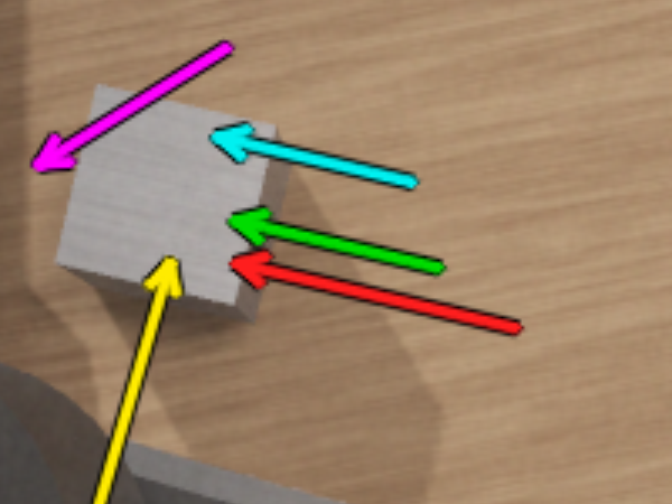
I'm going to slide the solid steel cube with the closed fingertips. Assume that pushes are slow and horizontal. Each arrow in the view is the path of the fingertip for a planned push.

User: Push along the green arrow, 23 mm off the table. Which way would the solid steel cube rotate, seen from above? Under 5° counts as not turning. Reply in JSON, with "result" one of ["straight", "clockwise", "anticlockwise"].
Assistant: {"result": "straight"}
